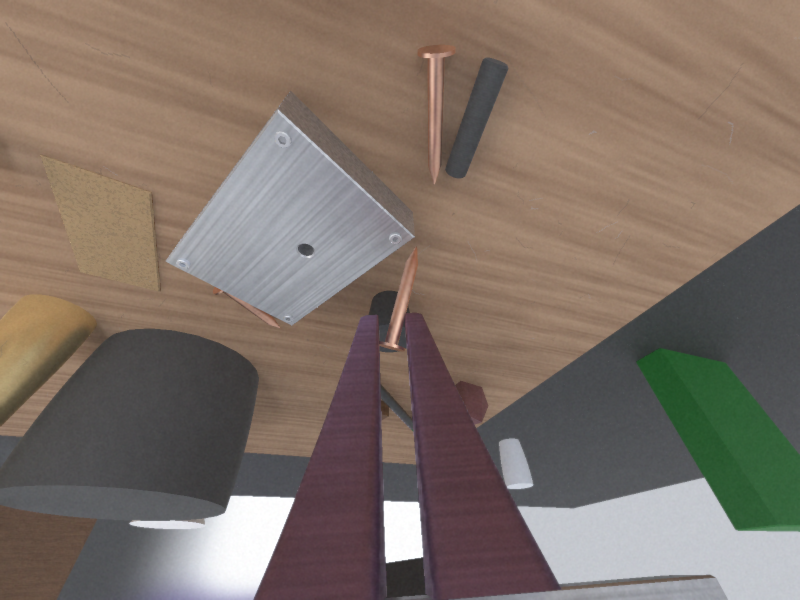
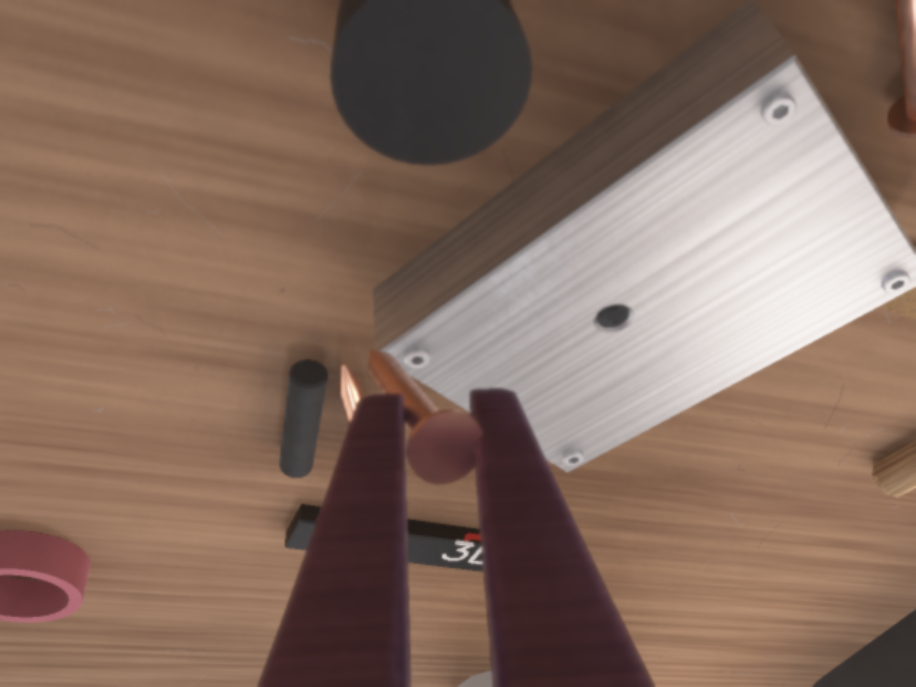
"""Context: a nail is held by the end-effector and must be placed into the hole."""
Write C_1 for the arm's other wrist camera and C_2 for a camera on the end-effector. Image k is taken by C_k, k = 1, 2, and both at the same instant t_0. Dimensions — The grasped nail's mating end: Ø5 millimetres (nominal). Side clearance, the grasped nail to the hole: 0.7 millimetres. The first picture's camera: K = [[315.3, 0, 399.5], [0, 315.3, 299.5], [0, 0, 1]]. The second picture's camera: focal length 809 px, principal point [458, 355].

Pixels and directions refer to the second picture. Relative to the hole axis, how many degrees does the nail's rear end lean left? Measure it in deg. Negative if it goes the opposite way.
-19
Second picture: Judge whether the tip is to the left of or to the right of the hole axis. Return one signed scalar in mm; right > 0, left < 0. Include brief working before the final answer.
Tip at [371, 351], hole at [613, 318]
Gap along the axis ≈ 1.6 mm
Pushed straight in, it lands at [371, 344]
Its miss has a component of 243.6 px left
Scale that way ≈ 5.45 px/mm
Offset = 243.6 / 5.45 = 44.7 mm
Final answer: -44.7
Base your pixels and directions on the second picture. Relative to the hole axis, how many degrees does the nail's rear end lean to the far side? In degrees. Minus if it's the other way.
-25
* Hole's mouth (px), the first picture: [305, 250]
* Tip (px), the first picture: [416, 246]
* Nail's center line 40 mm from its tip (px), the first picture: [391, 344]
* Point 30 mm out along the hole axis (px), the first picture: [290, 307]
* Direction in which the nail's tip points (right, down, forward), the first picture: [0.24, -0.94, 0.24]
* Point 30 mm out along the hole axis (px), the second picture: [655, 452]
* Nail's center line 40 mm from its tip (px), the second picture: [443, 444]
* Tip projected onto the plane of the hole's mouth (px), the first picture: [416, 244]
